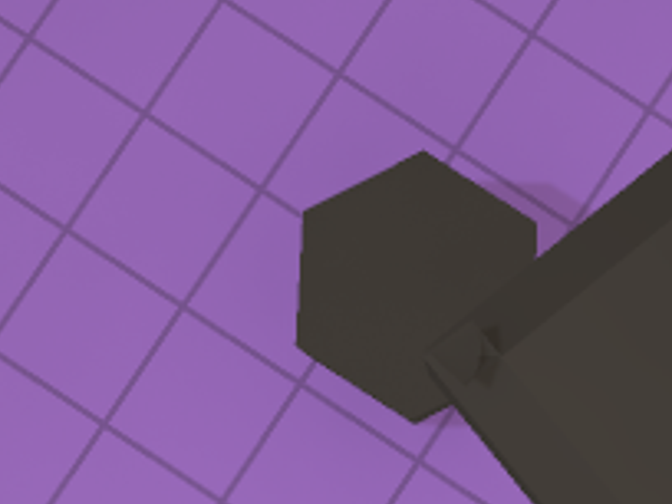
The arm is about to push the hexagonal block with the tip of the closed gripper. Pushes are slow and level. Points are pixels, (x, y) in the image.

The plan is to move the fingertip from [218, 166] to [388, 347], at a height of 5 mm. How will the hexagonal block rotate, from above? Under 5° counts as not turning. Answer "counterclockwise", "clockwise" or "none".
counterclockwise
